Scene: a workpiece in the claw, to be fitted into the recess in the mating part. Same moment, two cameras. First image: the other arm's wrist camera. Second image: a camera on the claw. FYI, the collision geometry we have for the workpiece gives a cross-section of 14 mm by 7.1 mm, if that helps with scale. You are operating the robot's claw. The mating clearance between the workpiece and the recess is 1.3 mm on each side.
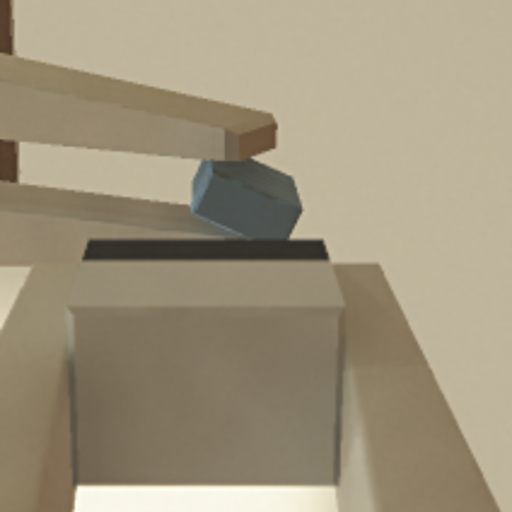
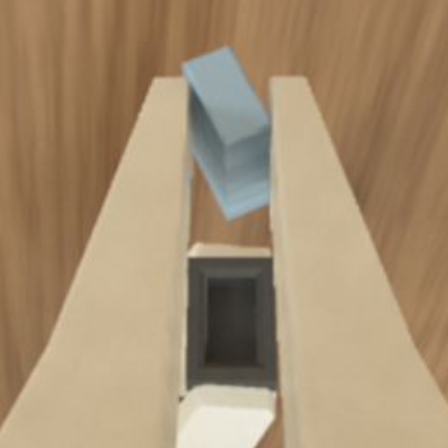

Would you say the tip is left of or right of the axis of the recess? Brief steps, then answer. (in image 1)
Tip at (247, 212), recess at (206, 318)
Gap along the axis ≈ 49.0 mm
Pushed straight in, it lands at (260, 320)
Its miss has a component of 54.2 px right
Scale that way ≈ 9.54 px/mm
Offset = 54.2 / 9.54 = 5.7 mm
Final answer: Right
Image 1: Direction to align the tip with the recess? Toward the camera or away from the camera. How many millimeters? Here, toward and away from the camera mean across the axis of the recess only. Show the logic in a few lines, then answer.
Image 1: tip at (247, 212), recess at (206, 318)
Image 2: tip at (229, 174), recess at (231, 316)
Let g be the gap along the axis, d the offset away from image 1's camera, and s the offset to the right in image 1
s ≈ 5.7 mm
In image 1 it looks 14.8 mm out along the axis: 0.31 g - 0.95 d + 0.06 s = 14.8
In image 2 it looks 21.0 mm out along the axis: 0.32 g + 0.06 d + 0.95 s = 21.0
Solving: g = 48.6 mm, d = 0.6 mm
Final answer: Toward, 0.6 mm
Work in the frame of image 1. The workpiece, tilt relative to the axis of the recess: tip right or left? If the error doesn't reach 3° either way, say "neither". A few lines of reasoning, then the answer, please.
Tip at (247, 212)
20 mm back along its center line: (243, 183)
If it were straight, that would be at (243, 182)
The difference has a component of 0.0 px right
At about 6.52 px/mm, that's 0.0 / 6.52 = 0.0 mm
Its tail end leans asin(0.0 / 20) = 0° that way
Final answer: neither
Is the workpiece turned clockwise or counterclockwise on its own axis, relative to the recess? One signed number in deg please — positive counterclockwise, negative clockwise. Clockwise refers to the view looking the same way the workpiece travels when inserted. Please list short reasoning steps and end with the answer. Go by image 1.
Across its tip, its midline runs from (204, 193) to (289, 231)
Matched to the recess, that would run from (199, 212) to (294, 212)
So it's rolled about 25° counterclockwise
Final answer: 25
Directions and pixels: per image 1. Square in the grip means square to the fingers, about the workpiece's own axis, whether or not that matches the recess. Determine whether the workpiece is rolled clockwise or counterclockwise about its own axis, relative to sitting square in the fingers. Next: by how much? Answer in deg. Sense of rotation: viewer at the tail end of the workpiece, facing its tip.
Counterclockwise, 25°
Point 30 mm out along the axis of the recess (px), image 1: (206, 245)
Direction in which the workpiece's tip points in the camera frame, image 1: [0.00, 0.30, -0.95]
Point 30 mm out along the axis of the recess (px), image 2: (231, 257)
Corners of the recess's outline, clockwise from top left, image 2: (206, 275), (255, 274), (257, 360), (205, 360)
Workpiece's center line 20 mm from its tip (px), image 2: (227, 107)
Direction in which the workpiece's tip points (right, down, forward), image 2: [0.02, 0.54, 0.84]
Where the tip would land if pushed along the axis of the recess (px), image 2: (229, 287)
